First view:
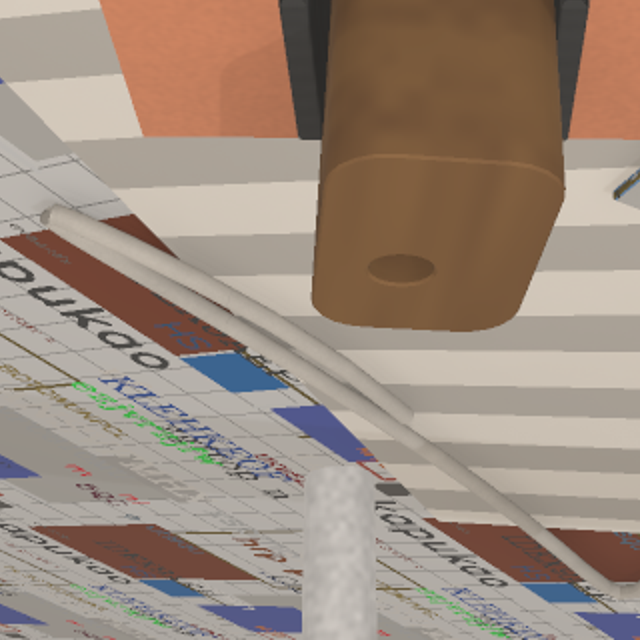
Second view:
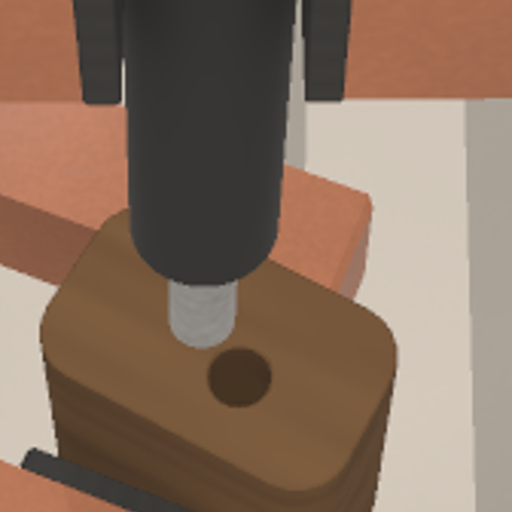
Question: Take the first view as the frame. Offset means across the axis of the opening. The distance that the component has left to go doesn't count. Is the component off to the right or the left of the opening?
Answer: It's off to the left.

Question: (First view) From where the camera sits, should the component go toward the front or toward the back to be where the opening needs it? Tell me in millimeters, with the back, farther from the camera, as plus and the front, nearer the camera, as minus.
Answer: +1.4 mm

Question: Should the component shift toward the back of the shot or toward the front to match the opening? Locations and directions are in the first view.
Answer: Toward the back

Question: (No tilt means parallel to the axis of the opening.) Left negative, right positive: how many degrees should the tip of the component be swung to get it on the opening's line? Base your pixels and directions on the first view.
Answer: 2°
